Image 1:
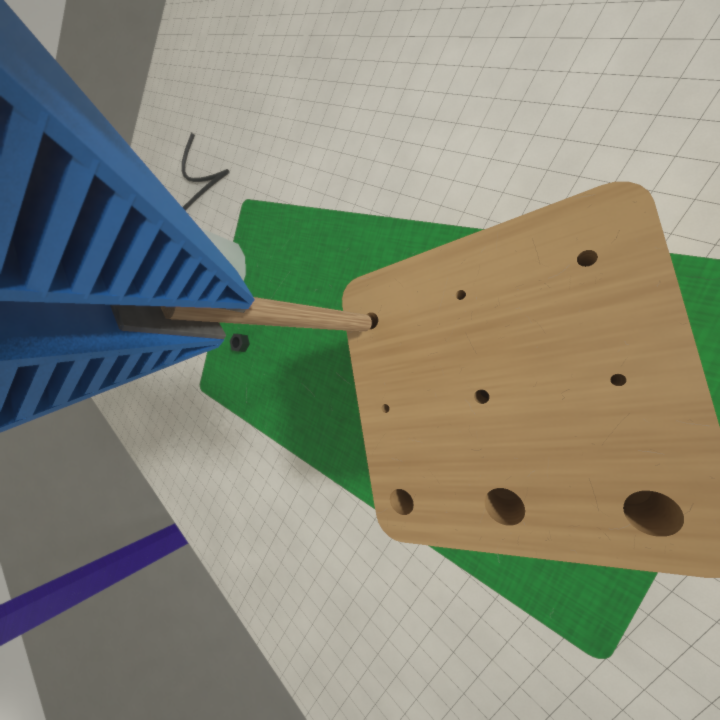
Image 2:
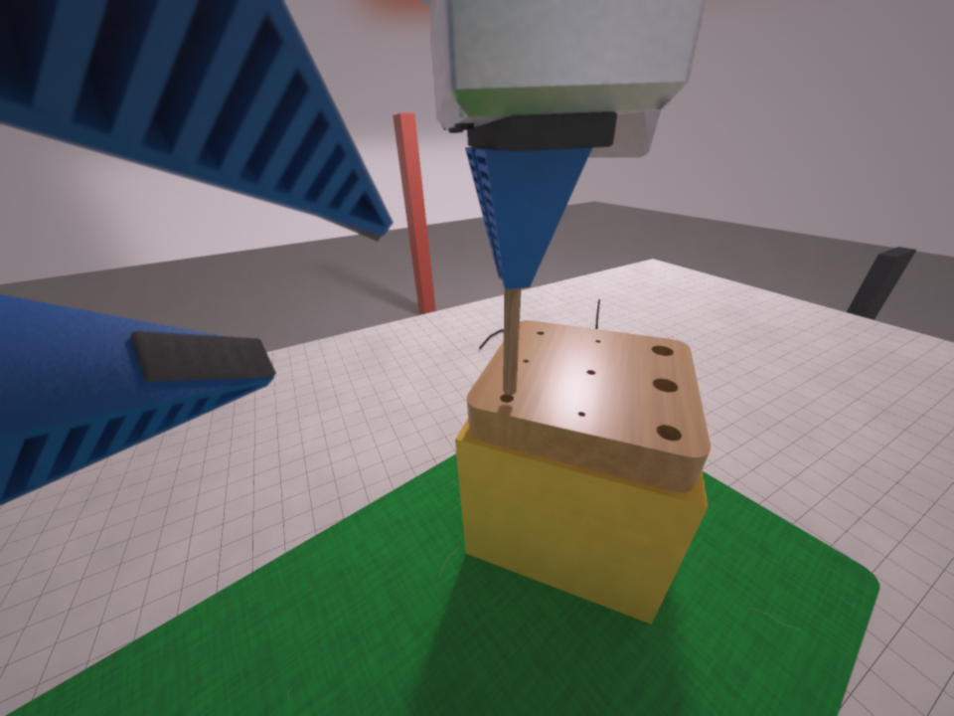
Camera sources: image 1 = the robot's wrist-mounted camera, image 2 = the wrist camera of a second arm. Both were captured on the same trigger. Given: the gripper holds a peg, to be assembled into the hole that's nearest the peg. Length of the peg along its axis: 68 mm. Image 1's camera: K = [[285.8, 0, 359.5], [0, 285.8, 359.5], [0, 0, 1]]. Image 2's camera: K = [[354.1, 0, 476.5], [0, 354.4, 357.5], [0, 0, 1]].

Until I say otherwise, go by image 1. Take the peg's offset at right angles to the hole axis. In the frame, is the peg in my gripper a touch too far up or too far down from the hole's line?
down
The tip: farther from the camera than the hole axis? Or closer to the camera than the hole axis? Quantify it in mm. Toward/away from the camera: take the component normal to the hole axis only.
closer, 0.5 mm
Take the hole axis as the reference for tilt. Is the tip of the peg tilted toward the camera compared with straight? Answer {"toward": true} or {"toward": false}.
{"toward": true}
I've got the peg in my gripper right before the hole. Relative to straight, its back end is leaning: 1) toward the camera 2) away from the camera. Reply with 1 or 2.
2
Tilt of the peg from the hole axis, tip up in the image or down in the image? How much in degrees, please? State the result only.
up, 5°
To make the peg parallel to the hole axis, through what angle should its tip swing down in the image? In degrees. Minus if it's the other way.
5
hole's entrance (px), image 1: (370, 320)
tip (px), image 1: (364, 323)
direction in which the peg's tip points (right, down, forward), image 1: [0.56, -0.05, 0.83]
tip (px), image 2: (509, 390)
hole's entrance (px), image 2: (506, 398)
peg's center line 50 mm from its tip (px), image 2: (512, 294)
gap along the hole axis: 5.3 mm
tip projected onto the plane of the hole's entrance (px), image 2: (509, 399)
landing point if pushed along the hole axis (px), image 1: (370, 324)
